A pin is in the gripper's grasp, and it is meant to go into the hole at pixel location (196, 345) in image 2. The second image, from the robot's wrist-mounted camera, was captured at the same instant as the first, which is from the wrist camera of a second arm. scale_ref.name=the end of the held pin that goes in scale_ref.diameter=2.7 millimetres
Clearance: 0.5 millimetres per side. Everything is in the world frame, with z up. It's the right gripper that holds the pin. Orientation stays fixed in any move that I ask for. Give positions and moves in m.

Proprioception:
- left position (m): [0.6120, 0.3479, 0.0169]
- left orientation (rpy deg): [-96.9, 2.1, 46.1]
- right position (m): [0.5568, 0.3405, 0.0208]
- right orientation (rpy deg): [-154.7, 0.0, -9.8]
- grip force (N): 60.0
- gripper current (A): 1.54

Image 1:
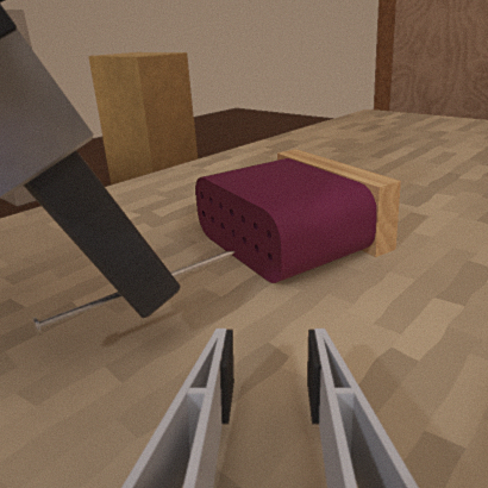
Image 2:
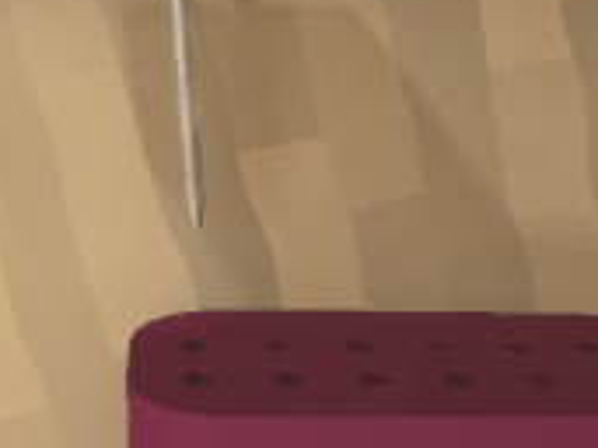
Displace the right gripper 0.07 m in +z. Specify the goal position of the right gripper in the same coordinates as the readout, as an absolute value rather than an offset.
[0.5568, 0.3405, 0.0908]
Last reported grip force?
60.0 N
